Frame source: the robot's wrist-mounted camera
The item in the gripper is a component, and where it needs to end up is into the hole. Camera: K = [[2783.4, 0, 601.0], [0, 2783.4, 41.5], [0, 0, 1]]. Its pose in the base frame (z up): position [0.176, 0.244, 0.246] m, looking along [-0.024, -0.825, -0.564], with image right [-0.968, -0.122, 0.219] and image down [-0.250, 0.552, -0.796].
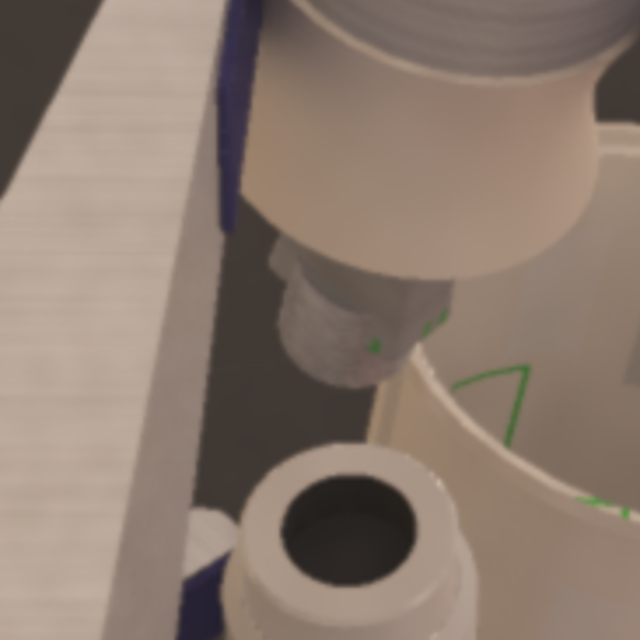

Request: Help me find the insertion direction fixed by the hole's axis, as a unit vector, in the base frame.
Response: [-0.14, -0.19, -0.97]

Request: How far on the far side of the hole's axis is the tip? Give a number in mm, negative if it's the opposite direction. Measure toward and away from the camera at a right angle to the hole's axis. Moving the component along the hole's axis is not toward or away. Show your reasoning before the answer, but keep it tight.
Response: Tip at [346, 334], hole at [349, 529]
Gap along the axis ≈ 22.5 mm
Pushed straight in, it lands at [350, 524]
Its miss has a component of 5.1 px to the far side
Scale that way ≈ 11.29 px/mm
Offset = 5.1 / 11.29 = 0.5 mm
Answer: +0.5

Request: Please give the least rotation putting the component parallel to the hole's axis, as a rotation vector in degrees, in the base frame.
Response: [-2, 10, -2]

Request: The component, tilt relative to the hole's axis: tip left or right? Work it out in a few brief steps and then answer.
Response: Tip at [346, 334]
30 mm back along its center line: [431, 33]
If it were straight, that would be at [340, 23]
The difference has a component of 91.4 px right
At about 16.53 px/mm, that's 91.4 / 16.53 = 5.5 mm
Its back end leans asin(5.5 / 30) = 11° that way, so its tip points left
Answer: left

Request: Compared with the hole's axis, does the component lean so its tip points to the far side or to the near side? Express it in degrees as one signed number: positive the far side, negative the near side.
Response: +1

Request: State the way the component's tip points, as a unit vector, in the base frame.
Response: [0.04, -0.17, -0.98]
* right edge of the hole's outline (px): [418, 527]
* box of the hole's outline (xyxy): [280, 473, 418, 587]
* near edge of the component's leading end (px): [347, 387]
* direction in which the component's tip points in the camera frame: [-0.24, 0.68, 0.69]
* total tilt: 11°
